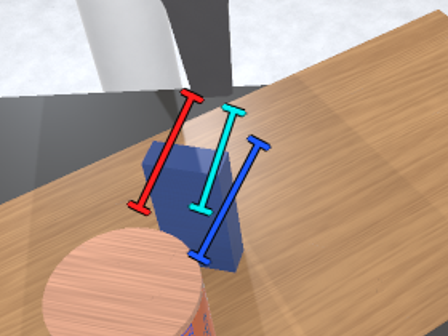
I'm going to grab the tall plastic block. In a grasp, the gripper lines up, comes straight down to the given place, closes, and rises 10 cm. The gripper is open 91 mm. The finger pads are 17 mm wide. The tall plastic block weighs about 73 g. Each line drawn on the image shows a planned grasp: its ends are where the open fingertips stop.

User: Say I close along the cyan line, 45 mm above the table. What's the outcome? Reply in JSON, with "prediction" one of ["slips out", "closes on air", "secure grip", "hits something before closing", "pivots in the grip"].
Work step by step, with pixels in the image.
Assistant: Open fingertips: (200, 209) and (233, 110)
Way in: a finger hits the tall plastic block at (178, 154).
Answer: {"prediction": "hits something before closing"}
